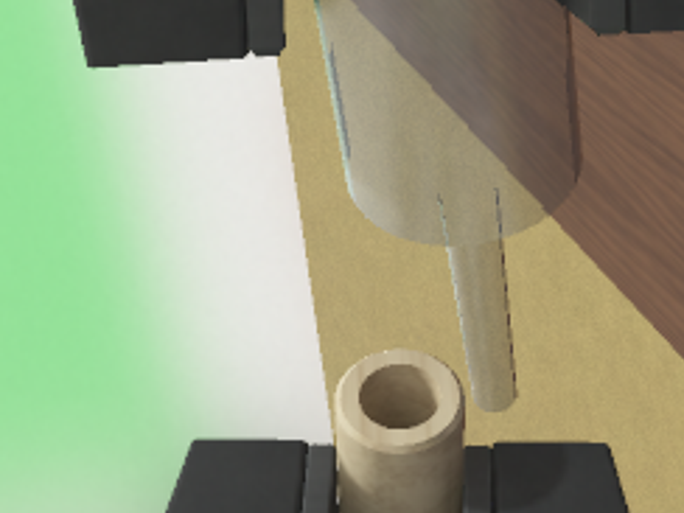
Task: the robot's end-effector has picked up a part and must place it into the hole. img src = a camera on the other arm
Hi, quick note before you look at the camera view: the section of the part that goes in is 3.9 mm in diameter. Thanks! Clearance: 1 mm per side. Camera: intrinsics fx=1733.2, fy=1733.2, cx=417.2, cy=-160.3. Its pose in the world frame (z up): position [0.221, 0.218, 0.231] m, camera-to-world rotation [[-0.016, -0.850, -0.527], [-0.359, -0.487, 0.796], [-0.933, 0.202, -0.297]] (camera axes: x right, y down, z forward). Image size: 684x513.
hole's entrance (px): (399, 396)
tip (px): (495, 395)
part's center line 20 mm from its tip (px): (466, 183)
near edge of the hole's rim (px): (398, 429)
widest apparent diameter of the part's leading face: 44 px
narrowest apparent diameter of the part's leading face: 34 px
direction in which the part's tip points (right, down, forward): [0.12, 0.85, 0.51]
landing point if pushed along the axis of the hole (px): (494, 410)
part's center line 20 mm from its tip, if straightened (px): (500, 184)

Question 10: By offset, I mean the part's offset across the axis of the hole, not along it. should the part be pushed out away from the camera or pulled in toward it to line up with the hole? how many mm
pushed out away from the camera, 1.2 mm

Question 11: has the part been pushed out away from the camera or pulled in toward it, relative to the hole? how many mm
pulled in toward the camera, 1.2 mm

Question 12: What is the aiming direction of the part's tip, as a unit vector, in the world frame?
[-0.99, -0.05, -0.09]

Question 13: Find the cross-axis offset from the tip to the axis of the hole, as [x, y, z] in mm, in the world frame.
[0.1, 3.7, 5.9]

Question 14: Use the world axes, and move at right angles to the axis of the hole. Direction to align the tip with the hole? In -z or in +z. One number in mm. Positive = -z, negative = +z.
-5.9

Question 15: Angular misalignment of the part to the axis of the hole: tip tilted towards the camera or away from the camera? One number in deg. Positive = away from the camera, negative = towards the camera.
-0.6

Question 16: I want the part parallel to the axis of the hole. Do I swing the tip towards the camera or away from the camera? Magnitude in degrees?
away, 0.6 degrees

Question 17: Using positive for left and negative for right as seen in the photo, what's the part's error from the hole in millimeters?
-6.8 mm

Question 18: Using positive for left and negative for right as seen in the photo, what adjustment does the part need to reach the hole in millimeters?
+6.8 mm

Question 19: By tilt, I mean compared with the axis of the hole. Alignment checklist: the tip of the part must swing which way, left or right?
left

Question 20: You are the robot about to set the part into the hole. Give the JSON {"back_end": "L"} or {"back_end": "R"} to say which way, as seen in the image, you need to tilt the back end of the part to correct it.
{"back_end": "R"}
